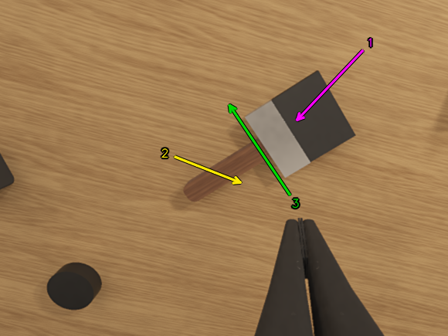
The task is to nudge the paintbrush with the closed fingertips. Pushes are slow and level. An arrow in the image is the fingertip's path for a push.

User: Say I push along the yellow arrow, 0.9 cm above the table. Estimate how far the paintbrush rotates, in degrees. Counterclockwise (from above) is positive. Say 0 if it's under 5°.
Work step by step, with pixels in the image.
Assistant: The push goes from (175, 156) to (240, 182).
In the image, it goes mostly right.
The center of mass is at (276, 139).
The push's line passes below the center of mass.
Pushing right, below the center of mass, turns it counterclockwise.
Answer: 21
